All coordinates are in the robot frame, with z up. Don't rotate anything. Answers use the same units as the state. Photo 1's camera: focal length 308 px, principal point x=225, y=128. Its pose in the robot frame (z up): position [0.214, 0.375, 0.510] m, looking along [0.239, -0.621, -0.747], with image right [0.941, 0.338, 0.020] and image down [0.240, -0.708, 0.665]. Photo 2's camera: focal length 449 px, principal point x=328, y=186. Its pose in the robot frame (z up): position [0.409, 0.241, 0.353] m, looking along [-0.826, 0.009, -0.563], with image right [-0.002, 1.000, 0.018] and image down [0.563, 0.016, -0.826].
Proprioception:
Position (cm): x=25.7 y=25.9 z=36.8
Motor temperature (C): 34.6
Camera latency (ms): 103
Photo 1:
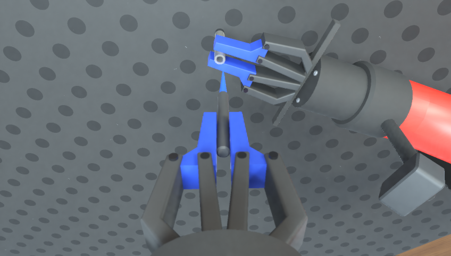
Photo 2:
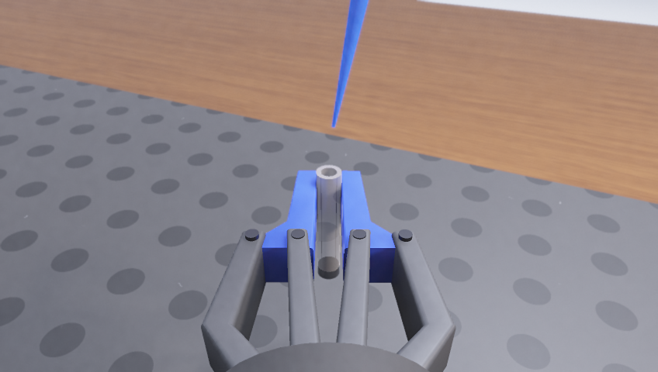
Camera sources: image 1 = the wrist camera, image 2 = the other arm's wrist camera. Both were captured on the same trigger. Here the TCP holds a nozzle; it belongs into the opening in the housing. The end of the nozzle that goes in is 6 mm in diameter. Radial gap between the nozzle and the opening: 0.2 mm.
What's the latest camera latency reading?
103 ms
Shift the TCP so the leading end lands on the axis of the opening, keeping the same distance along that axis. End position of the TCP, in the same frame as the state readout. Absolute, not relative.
x=25.5 y=25.7 z=36.8
